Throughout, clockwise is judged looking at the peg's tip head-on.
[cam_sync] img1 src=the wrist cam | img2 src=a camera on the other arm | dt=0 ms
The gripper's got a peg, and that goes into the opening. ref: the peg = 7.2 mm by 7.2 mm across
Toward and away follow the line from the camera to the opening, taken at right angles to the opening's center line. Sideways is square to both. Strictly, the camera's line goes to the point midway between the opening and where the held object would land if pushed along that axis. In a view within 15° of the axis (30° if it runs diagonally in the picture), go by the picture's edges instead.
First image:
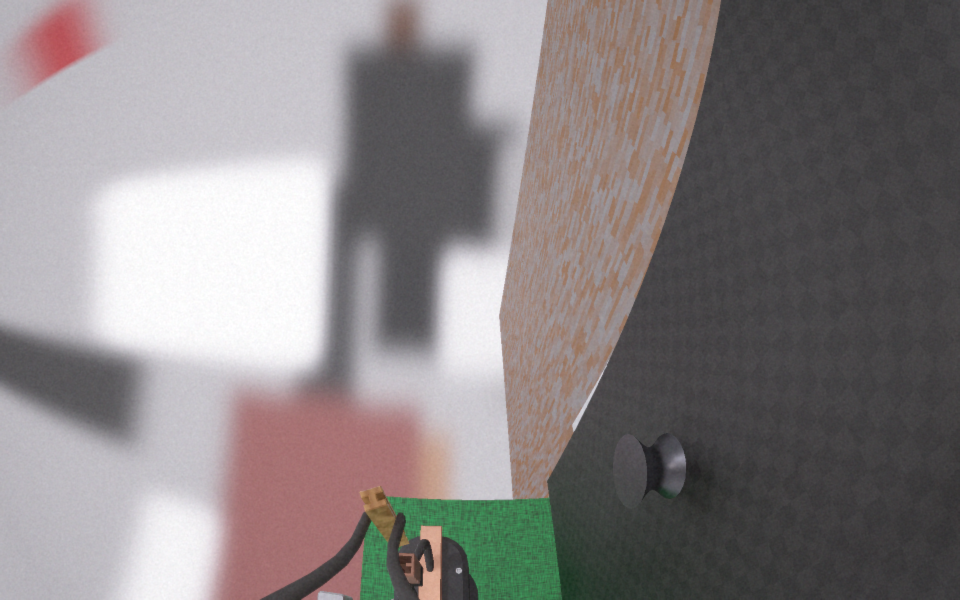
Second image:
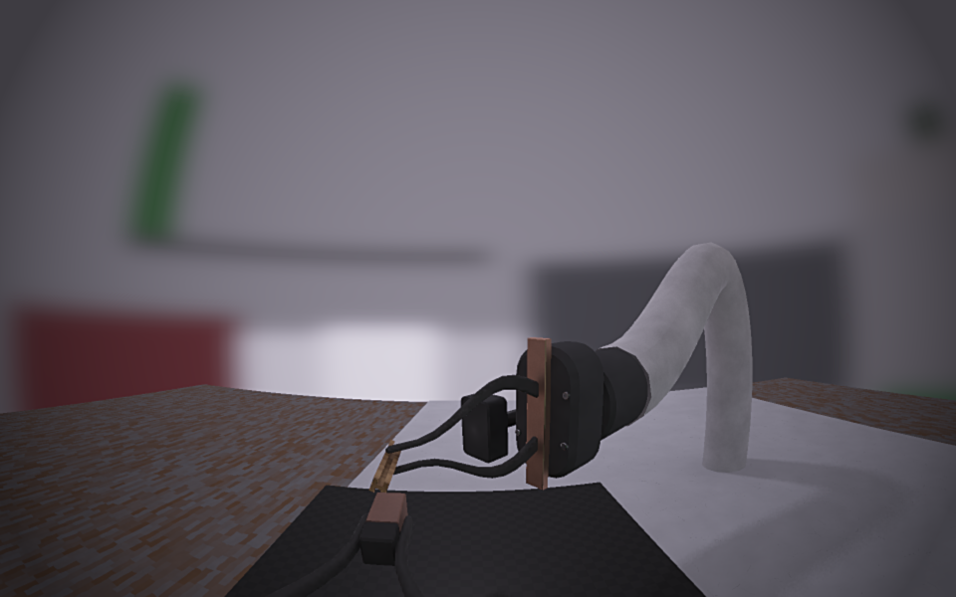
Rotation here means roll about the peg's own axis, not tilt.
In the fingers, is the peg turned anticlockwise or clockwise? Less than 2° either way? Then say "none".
Clockwise
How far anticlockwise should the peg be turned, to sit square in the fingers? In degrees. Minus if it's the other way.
23
